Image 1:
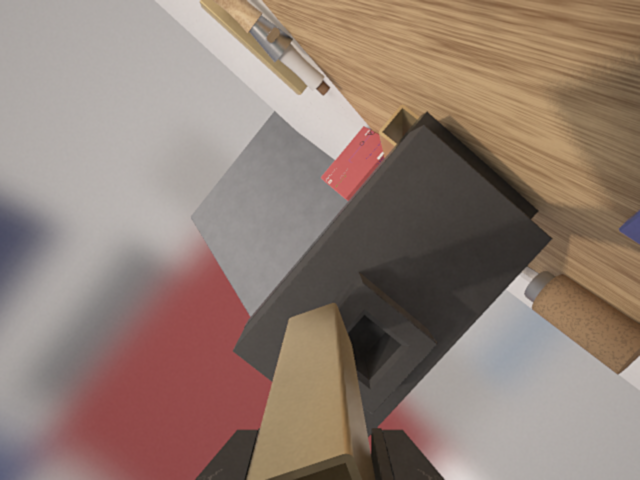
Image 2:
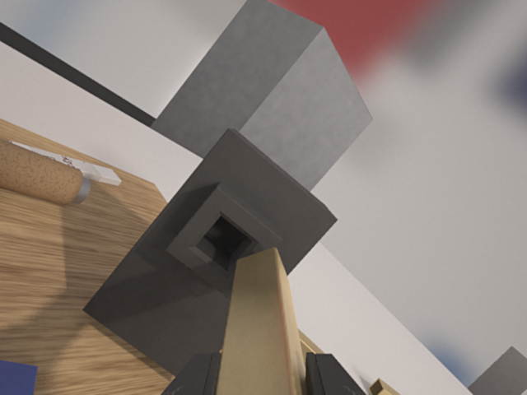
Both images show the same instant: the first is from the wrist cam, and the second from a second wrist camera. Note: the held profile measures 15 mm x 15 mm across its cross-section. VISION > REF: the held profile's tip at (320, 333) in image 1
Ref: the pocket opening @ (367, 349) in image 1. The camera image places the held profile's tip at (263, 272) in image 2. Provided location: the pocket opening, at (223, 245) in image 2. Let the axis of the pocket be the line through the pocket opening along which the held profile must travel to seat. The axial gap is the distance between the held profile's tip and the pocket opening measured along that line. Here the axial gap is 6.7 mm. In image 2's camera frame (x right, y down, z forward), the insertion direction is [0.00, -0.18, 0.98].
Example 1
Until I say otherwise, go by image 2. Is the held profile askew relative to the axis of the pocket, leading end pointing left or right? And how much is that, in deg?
left, 0.5°
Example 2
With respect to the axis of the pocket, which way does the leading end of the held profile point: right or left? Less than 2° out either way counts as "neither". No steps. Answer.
neither
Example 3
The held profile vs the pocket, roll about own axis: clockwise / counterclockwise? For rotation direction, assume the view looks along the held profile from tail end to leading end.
clockwise
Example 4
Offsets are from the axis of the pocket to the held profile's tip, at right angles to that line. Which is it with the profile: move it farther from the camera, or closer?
Move it closer to the camera, 5 mm.
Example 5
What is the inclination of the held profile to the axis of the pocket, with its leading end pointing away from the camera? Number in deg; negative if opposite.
-1.2
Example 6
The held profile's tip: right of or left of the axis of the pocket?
right
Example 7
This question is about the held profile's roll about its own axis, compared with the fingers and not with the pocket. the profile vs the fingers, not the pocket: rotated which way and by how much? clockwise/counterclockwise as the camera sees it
counterclockwise, 19.9°
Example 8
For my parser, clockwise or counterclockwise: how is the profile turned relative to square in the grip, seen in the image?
counterclockwise
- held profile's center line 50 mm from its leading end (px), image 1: (318, 430)
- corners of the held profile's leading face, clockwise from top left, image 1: (287, 318), (335, 301), (352, 348), (305, 364)
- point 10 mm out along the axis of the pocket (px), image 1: (371, 363)
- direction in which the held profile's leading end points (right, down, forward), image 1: [0.01, -0.12, 0.99]
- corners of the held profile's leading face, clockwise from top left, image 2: (236, 260), (275, 246), (289, 283), (250, 296)
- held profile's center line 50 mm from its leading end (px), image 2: (265, 367)
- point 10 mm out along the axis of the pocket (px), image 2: (220, 254)
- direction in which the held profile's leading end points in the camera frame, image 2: [-0.01, -0.20, 0.98]
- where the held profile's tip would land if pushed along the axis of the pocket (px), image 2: (263, 265)
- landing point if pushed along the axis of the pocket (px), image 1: (320, 325)
